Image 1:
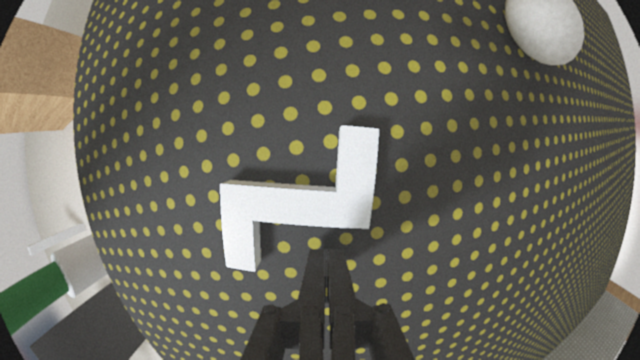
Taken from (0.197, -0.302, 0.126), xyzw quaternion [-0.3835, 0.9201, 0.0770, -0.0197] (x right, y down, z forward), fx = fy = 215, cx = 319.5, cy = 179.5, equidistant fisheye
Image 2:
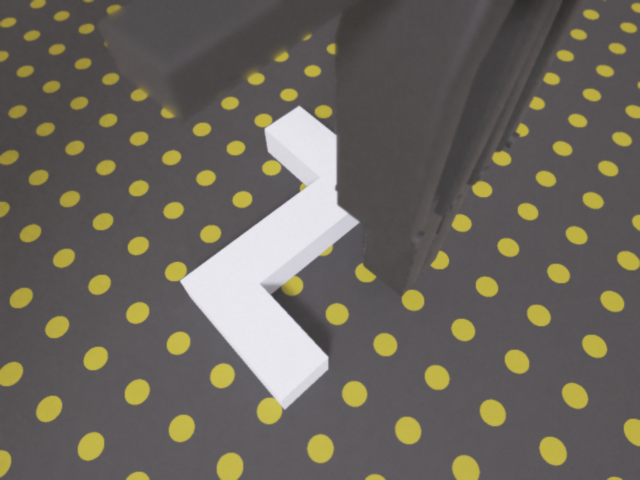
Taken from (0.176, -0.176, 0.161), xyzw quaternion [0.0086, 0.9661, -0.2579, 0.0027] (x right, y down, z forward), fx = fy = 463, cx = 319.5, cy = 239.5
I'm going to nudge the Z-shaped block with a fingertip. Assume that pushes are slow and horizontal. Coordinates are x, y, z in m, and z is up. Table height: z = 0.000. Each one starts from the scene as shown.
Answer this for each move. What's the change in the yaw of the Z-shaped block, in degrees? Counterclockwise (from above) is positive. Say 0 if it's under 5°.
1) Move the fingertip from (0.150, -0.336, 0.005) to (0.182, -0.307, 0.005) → 11
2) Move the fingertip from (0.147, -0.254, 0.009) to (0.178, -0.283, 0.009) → 21
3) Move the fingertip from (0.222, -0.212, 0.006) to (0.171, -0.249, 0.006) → 23
